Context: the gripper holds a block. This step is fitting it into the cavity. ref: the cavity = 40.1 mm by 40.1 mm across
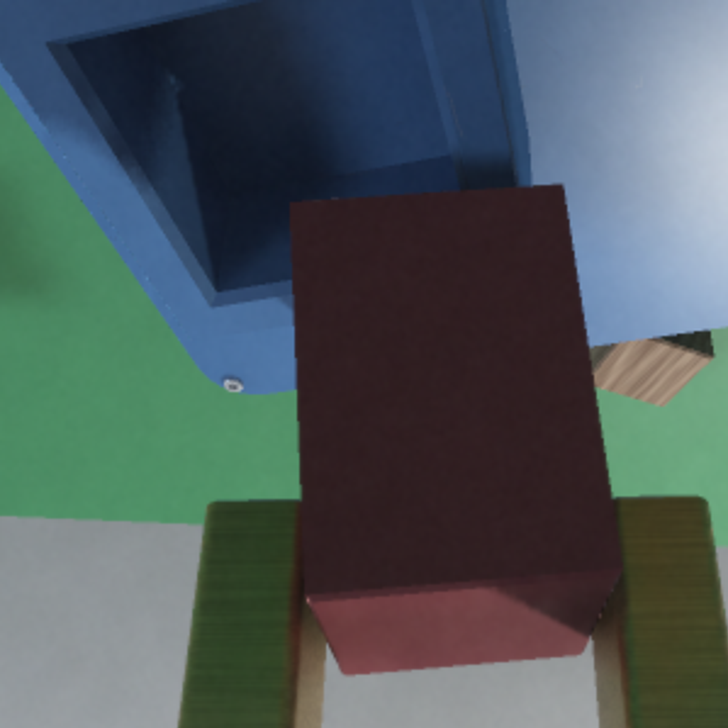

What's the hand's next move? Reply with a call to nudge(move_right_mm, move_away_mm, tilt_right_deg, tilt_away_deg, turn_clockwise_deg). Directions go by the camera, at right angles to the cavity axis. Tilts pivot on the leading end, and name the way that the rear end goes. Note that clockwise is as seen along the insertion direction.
nudge(-19.1, -13.1, -6, -7, -12)
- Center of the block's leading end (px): [430, 276]
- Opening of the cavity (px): [293, 166]
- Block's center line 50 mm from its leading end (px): [462, 610]
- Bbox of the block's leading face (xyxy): [295, 184, 557, 349]
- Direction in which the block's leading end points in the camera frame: [-0.09, -0.94, 0.33]
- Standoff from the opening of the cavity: 3.7 mm
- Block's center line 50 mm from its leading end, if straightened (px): [428, 590]
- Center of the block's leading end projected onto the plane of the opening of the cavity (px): [430, 256]
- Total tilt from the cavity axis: 9°
